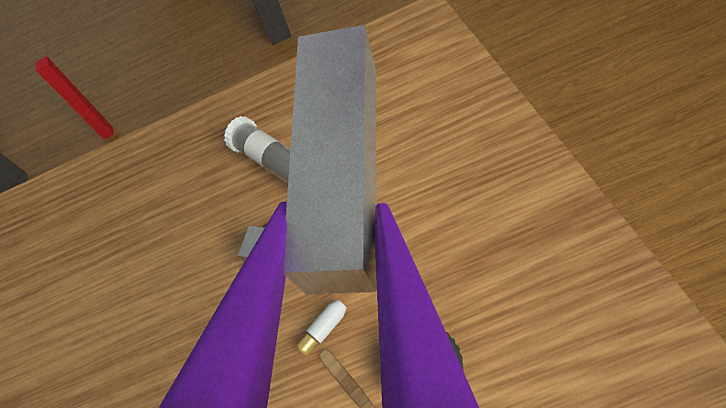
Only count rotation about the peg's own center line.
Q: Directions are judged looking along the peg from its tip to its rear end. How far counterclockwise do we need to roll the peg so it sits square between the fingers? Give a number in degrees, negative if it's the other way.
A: 13

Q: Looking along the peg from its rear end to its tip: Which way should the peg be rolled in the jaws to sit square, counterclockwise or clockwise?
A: Clockwise
